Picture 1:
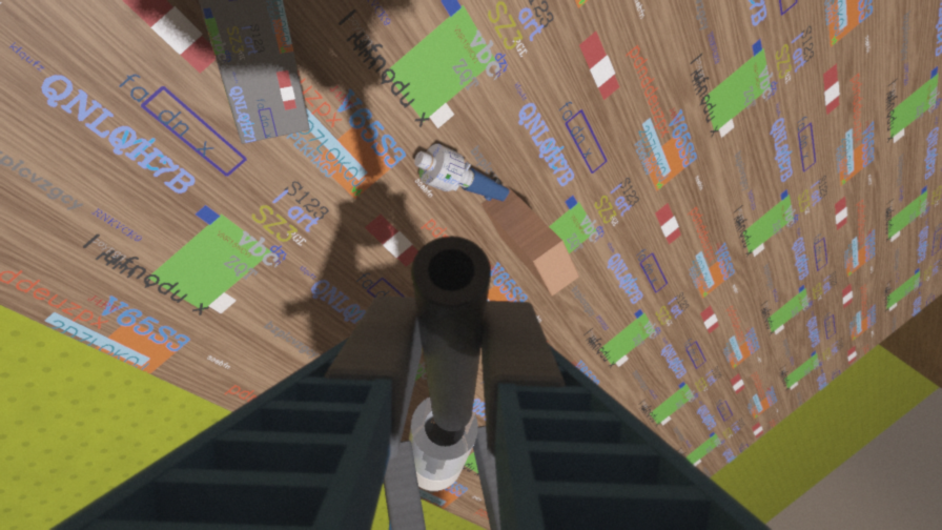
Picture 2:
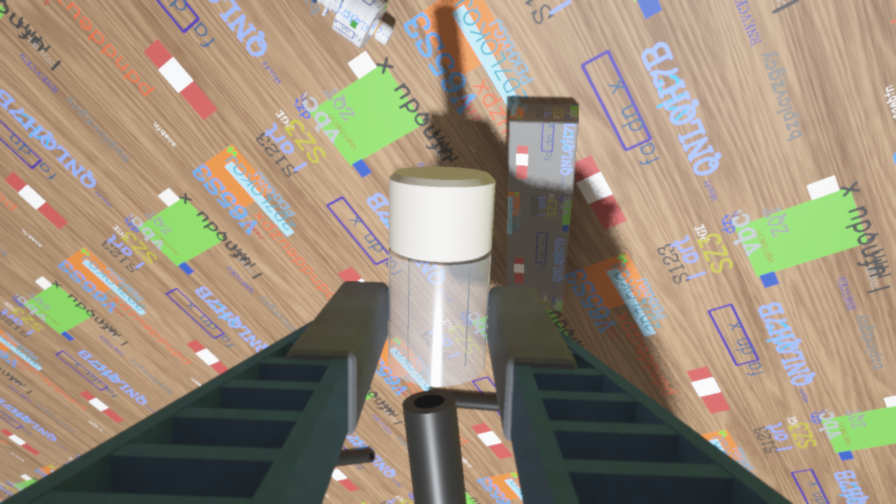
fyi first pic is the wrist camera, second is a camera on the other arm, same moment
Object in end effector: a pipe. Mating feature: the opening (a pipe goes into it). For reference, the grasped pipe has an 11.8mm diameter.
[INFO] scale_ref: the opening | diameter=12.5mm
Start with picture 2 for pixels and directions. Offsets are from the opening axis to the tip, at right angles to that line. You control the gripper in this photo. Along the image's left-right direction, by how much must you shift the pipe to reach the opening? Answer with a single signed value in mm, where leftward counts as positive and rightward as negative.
-1.4 mm
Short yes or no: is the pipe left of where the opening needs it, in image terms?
Yes
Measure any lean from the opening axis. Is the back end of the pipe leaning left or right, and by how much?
Right, 7.5°
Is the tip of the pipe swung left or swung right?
It's swung left.
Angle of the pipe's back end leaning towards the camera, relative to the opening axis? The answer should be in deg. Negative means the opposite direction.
6.0
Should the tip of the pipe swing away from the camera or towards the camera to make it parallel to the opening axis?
Towards
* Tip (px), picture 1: [452, 410]
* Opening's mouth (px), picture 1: [444, 426]
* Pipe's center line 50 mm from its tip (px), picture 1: [451, 359]
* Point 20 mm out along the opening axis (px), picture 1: [451, 402]
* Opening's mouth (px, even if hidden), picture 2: [436, 361]
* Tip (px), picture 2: [429, 401]
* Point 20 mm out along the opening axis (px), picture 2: [434, 443]
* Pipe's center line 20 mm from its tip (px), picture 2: [438, 484]
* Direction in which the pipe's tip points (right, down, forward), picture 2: [-0.10, -0.98, -0.18]
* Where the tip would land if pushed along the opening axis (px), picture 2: [430, 359]
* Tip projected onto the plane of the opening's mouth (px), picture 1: [448, 422]
